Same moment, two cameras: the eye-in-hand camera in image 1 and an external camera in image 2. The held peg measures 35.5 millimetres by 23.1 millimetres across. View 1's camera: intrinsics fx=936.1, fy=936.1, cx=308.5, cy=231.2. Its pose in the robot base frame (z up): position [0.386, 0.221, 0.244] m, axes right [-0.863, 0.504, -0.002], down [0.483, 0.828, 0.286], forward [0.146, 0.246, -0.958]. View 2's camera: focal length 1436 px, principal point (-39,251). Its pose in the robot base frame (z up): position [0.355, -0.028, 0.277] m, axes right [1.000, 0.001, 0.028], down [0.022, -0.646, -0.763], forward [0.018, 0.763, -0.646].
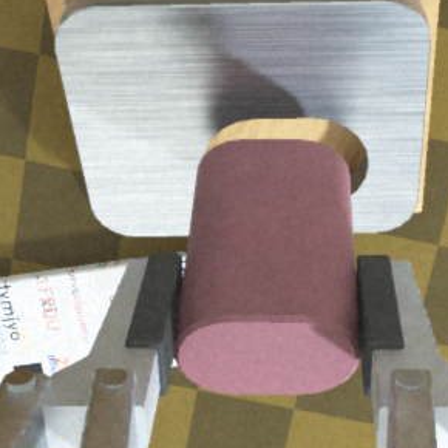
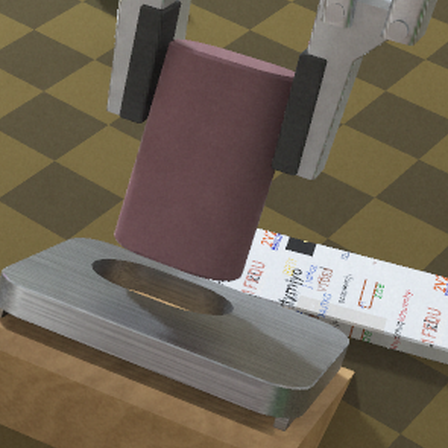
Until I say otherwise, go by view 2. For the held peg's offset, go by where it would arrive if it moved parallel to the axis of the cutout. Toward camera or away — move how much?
5.3 mm away from the camera.
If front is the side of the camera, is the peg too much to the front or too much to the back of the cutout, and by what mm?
Too much to the front, 5.3 mm.
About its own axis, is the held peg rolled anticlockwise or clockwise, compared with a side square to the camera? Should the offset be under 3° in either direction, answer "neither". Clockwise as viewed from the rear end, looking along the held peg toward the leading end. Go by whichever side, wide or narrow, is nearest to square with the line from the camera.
Clockwise
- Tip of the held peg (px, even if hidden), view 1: (273,176)
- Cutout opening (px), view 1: (286,165)
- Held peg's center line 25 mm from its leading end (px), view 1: (270,251)
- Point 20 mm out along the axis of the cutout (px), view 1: (285,220)
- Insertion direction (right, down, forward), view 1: [-0.01, -0.67, 0.74]
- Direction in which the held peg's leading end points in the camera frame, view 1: [-0.01, -0.68, 0.73]
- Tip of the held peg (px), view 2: (176,257)
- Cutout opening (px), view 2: (162,286)
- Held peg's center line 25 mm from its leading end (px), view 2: (203,168)
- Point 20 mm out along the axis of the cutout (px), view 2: (183,216)
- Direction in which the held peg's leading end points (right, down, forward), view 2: [-0.24, 0.93, 0.28]
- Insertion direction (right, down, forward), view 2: [-0.24, 0.93, 0.29]
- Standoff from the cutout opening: 10.1 mm
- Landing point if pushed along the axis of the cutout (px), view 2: (165,293)
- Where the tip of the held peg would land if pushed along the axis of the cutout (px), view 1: (274,149)
